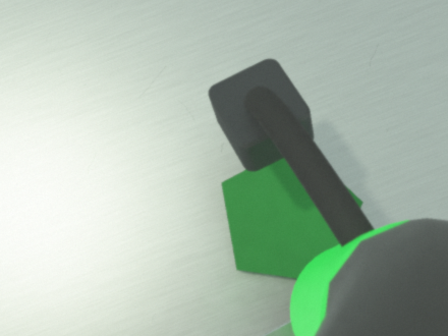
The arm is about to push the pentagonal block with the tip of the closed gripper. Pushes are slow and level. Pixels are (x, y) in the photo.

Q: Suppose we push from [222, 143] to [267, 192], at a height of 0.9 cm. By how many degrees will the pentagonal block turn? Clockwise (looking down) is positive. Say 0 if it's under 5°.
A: 0
